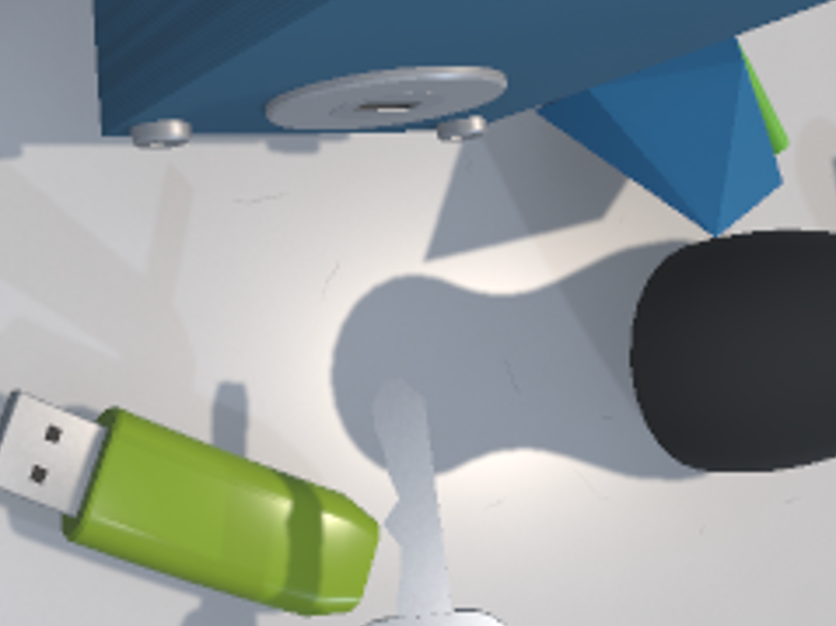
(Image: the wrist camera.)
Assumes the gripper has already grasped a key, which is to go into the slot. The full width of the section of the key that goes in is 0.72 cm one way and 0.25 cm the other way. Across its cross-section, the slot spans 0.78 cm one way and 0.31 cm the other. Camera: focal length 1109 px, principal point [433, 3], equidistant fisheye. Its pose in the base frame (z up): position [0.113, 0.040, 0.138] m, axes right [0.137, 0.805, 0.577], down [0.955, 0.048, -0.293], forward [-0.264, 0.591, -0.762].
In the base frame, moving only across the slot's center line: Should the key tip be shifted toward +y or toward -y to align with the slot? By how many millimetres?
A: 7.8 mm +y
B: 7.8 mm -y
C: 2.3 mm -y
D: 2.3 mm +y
B
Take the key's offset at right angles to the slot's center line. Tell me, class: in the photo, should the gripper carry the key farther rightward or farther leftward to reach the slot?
It should carry it farther rightward.
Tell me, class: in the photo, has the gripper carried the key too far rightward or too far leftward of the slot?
It has carried it too far leftward.
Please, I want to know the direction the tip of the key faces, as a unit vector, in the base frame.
[-0.98, 0.11, -0.14]
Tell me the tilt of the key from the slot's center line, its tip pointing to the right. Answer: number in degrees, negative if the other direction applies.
1
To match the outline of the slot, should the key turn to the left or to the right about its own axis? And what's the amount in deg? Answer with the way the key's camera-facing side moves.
Can't tell exactly from this view: probably between 9 deg right and 38 deg right. I'd look again from closer, or from another side.
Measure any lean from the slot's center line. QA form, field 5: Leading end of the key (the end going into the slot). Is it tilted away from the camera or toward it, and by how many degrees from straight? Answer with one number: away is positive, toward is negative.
10°
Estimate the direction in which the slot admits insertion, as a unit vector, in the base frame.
[-1.00, 0.00, 0.00]
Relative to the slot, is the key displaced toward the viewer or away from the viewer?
Away from the viewer
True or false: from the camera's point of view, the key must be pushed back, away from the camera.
False
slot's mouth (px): [387, 106]
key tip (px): [393, 380]
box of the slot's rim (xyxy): [351, 103, 423, 109]
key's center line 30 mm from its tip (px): [423, 611]
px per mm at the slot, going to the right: 8.8
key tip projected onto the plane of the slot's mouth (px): [360, 136]
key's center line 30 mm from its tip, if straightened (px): [425, 603]
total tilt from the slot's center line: 10 deg
